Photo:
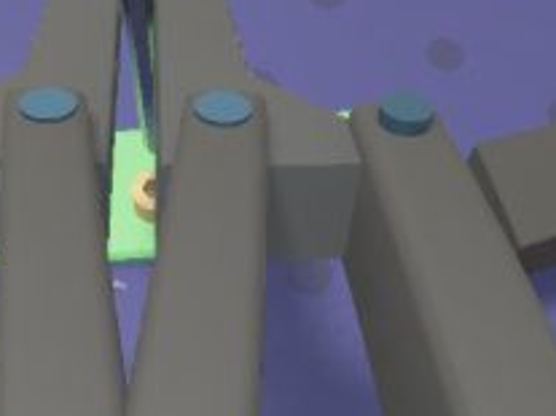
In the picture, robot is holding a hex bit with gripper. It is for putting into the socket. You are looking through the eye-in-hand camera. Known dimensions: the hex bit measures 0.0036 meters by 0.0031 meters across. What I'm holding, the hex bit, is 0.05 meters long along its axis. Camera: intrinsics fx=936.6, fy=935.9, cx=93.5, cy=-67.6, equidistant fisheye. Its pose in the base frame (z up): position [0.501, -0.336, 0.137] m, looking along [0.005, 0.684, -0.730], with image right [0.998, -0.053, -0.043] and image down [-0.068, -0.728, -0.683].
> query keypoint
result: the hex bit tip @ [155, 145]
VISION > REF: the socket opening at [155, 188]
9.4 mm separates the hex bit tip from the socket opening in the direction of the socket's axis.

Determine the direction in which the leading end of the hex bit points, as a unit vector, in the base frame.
[0.07, 0.00, -1.00]
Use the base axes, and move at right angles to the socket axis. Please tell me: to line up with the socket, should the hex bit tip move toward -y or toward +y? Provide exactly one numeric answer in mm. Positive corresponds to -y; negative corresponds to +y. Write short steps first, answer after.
Move to the right ≈ 0.1 mm, along [0.99, -0.11, 0.00]
Move away from the viewer ≈ -2.3 mm, along [0.11, 0.99, 0.00]
y: 0.1 × -0.11 + -2.3 × 0.99 = -2.3 mm
Answer: 2.3
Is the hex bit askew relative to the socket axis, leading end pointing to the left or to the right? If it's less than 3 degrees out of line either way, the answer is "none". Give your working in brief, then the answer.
Leading end at [155, 145]
30 mm back along its center line: [140, 22]
If it were straight, that would be at [157, 19]
The difference has a component of 17.2 px to the left
At about 8.33 px/mm, that's 17.2 / 8.33 = 2.1 mm
Its rear end leans asin(2.1 / 30) = 4° that way, so its leading end points to the right
Answer: Right
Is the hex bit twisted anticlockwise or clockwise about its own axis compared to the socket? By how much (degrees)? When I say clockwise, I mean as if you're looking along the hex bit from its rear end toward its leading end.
Hard to tell from this view: probably between 16 degrees clockwise and 15 degrees anticlockwise. A closer look or another angle would help.
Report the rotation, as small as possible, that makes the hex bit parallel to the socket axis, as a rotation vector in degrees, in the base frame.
[0, 4, 0]
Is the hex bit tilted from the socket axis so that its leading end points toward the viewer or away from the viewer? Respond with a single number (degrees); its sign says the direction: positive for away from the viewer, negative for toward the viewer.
1
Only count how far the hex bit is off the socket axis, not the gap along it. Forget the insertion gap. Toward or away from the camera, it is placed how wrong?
Too far away from the camera
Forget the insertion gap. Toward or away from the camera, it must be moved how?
Toward the camera
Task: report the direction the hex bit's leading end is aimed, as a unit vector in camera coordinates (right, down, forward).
[0.11, 0.67, 0.73]
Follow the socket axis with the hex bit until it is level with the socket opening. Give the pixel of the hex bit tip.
[154, 175]
